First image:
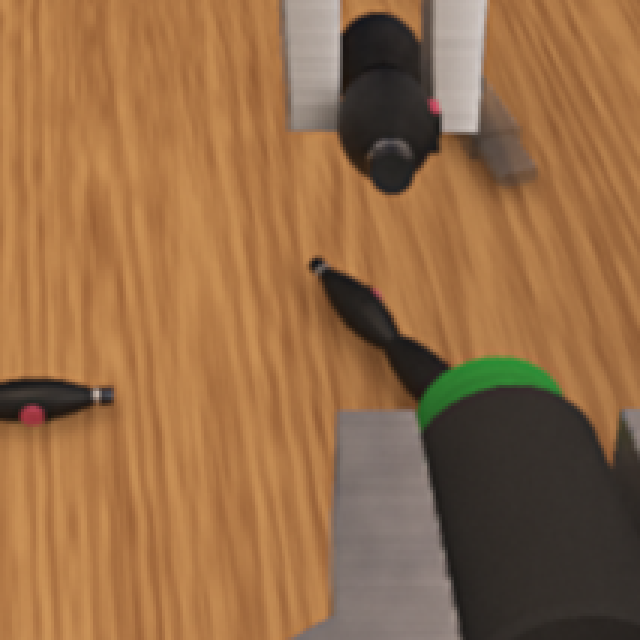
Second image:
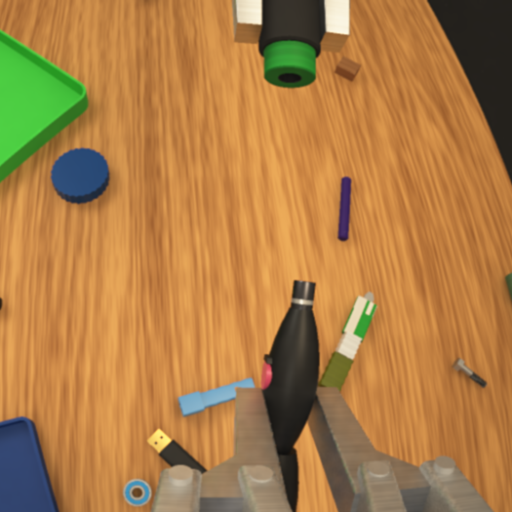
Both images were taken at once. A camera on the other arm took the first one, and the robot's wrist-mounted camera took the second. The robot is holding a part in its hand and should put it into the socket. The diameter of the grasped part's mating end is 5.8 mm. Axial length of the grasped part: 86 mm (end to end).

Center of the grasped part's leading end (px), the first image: (391, 174)
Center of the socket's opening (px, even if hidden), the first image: (490, 422)
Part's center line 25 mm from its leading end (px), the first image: (385, 124)
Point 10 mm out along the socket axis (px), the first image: (475, 373)
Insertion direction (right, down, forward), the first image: [0.01, 0.30, -0.95]
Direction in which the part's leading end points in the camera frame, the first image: [-0.05, 0.23, -0.97]
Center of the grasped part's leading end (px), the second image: (304, 281)
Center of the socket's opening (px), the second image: (289, 78)
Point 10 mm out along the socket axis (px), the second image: (289, 110)
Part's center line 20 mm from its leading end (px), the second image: (294, 359)
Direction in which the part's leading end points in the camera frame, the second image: [0.12, -0.99, -0.04]
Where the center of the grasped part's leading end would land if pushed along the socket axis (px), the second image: (308, 74)
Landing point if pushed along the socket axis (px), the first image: (447, 388)

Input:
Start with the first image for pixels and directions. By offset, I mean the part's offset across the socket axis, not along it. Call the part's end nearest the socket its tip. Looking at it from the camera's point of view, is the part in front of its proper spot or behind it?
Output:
front

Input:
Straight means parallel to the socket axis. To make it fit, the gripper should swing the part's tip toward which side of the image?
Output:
Right

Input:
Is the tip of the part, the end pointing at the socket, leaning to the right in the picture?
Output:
No

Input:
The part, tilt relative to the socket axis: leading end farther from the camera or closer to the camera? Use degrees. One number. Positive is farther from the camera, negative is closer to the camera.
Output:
-5.2

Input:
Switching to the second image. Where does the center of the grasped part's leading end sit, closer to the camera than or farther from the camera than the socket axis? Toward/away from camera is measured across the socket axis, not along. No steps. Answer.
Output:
Closer

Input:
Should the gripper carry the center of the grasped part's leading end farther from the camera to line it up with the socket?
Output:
Yes
